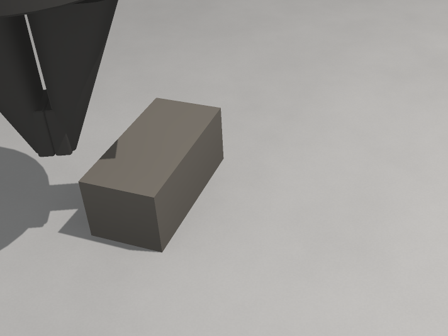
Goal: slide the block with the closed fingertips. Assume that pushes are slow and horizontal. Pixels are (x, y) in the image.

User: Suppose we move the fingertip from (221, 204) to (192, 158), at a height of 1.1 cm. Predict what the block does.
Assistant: It slides, and turns counterclockwise by about 20° (seen from above).
